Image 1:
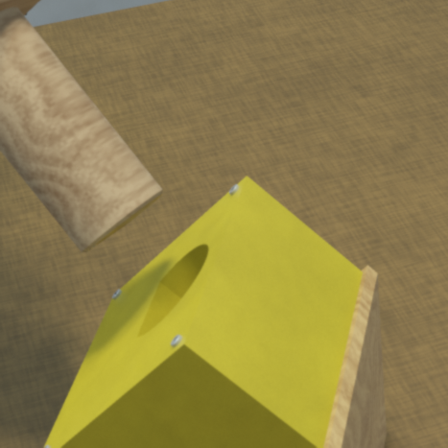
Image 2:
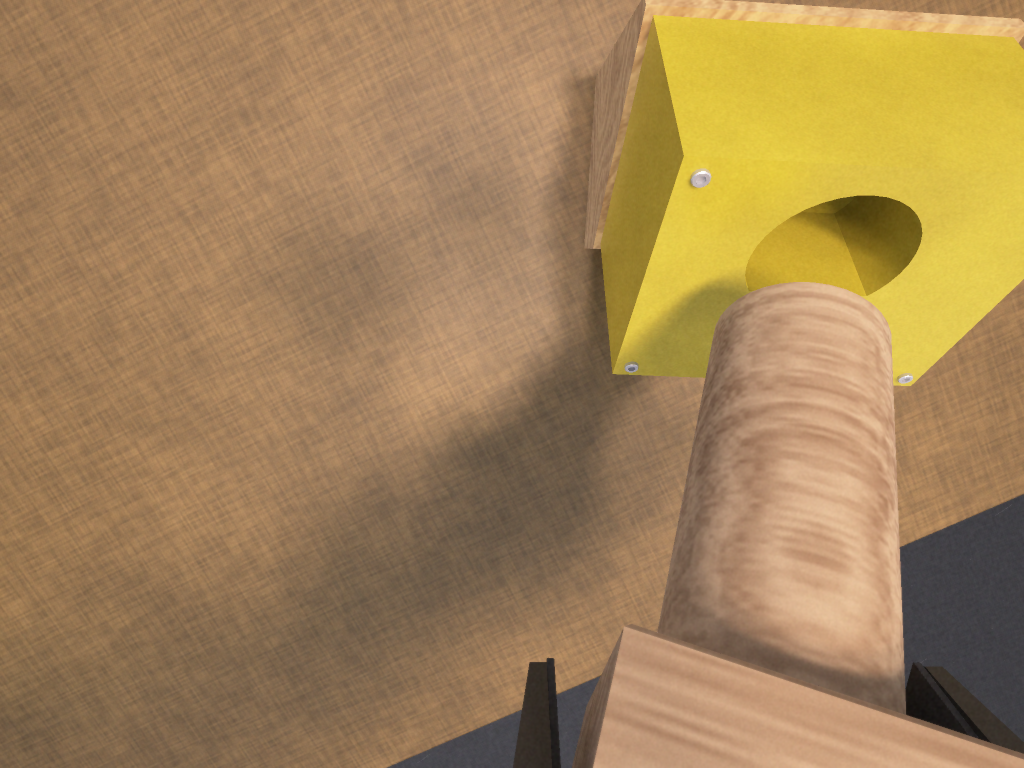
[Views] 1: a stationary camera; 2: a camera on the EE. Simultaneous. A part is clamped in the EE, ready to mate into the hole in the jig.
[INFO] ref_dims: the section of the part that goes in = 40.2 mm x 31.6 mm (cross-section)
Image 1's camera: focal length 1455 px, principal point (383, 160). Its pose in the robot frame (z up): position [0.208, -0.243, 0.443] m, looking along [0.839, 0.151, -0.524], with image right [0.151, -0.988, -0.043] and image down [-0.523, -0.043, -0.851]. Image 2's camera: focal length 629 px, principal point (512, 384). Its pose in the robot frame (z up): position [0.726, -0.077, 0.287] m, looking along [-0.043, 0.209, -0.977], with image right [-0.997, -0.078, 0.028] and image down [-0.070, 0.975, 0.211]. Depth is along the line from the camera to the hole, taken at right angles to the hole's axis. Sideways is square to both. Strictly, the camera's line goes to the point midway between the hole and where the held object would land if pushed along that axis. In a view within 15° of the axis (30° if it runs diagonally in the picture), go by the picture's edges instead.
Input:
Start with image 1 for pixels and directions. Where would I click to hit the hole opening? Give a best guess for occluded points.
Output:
(170, 290)
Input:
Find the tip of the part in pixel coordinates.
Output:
(123, 224)
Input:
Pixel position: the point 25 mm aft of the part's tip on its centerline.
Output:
(82, 173)
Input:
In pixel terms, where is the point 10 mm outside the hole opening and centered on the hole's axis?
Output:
(149, 274)
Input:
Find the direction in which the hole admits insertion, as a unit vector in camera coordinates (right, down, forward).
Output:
[0.72, 0.63, 0.29]
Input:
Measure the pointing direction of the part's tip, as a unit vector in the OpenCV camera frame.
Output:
[0.62, 0.78, 0.03]
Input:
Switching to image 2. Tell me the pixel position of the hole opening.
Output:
(829, 260)
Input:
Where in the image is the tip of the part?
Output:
(797, 340)
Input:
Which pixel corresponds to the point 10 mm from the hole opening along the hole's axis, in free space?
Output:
(840, 287)
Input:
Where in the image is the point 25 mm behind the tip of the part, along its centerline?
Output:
(791, 419)
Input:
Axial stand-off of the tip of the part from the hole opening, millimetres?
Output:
27.5 mm
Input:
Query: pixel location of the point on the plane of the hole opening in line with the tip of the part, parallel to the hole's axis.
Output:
(773, 260)
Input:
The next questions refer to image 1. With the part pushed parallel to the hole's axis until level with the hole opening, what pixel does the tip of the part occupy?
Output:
(177, 268)
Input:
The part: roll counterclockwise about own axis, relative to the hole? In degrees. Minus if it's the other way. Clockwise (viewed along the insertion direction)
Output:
3.6
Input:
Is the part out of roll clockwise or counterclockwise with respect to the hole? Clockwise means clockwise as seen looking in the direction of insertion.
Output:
Counterclockwise
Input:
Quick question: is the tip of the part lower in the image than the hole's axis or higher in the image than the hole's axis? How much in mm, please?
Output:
8.4 mm higher
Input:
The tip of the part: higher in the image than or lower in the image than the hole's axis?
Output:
Higher
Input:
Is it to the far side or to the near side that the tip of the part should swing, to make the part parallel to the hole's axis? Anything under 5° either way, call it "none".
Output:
Far side
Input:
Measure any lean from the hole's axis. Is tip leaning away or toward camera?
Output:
toward
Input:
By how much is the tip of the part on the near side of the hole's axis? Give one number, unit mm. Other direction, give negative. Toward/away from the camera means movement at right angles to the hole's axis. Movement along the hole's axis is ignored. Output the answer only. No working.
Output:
-12.7
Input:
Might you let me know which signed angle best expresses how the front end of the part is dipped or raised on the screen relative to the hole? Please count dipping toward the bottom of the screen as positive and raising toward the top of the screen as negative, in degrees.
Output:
+12.9°
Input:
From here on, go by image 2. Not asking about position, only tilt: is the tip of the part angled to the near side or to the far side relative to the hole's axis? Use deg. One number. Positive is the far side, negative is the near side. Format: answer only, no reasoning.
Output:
12.7
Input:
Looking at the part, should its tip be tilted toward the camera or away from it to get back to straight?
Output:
toward
